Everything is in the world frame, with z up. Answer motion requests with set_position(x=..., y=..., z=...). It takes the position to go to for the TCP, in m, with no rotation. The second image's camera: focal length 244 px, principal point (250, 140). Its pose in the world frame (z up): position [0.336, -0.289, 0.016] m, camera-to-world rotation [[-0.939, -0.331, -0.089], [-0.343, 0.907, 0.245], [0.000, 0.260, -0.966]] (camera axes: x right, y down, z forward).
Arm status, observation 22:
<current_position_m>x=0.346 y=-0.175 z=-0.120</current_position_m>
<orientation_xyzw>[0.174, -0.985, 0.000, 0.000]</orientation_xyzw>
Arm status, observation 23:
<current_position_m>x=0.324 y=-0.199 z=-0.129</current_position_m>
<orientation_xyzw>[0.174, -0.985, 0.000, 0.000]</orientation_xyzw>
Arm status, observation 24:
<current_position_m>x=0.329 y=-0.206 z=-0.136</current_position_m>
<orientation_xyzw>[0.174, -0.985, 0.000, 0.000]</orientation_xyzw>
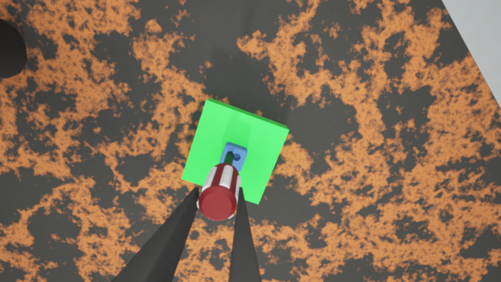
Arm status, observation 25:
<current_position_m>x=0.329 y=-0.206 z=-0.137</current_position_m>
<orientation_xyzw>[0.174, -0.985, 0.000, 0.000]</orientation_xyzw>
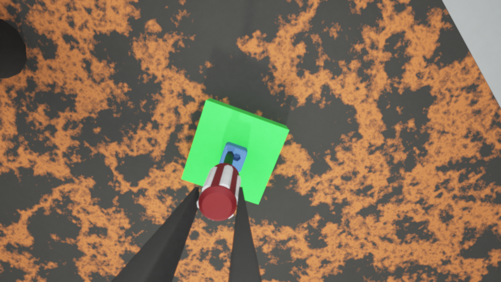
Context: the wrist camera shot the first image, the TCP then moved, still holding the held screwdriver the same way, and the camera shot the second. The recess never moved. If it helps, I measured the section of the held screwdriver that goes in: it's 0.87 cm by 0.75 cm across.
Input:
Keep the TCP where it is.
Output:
set_position(x=0.329, y=-0.206, z=-0.137)
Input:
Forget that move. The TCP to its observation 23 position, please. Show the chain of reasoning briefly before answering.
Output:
Now at x=0.329 y=-0.206 z=-0.137
Move by x=-0.005 y=0.007 z=0.008
x: 0.329 - 0.005 = 0.324
y: -0.206 + 0.007 = -0.199
z: -0.137 + 0.008 = -0.129
=> set_position(x=0.324, y=-0.199, z=-0.129)
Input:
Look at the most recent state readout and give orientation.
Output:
[0.174, -0.985, 0.000, 0.000]
